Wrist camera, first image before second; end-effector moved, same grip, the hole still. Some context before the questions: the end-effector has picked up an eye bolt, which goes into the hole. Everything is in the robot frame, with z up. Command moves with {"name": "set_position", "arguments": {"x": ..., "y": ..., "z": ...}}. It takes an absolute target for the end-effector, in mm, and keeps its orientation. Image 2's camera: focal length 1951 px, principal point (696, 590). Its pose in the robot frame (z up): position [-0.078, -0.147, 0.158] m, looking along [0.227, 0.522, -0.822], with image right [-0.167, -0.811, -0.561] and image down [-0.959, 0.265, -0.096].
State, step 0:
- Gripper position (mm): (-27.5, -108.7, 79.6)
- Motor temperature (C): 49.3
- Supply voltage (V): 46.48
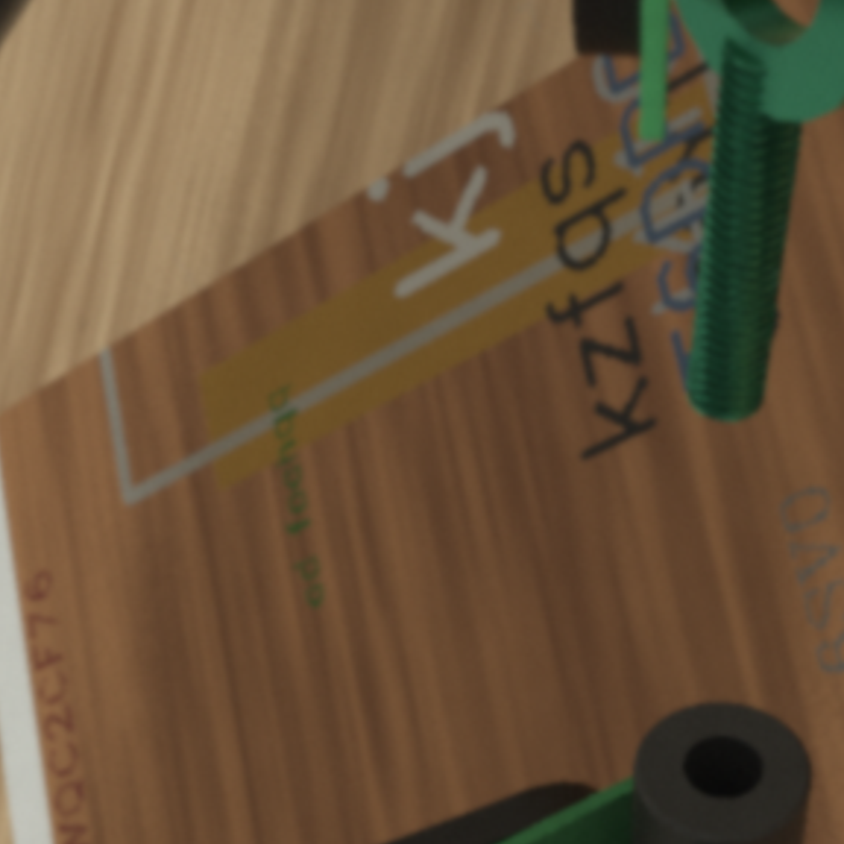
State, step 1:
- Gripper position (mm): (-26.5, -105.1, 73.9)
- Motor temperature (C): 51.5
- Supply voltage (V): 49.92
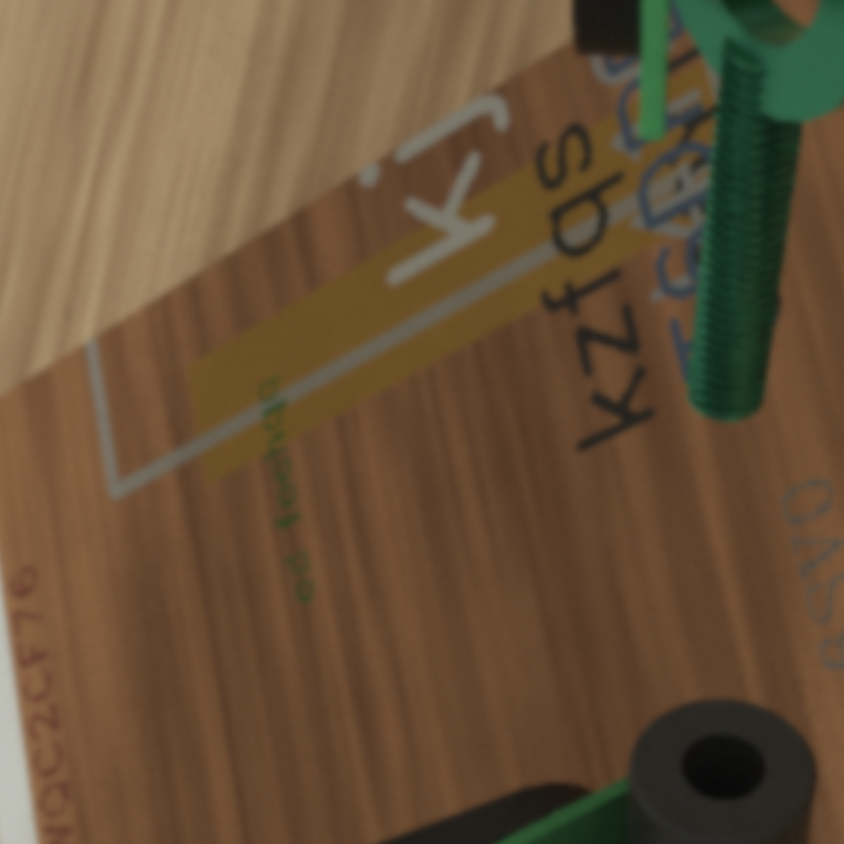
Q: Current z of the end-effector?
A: 73.9 mm

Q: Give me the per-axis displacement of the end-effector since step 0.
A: (1.0, 3.6, -5.7)

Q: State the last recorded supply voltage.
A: 49.92 V
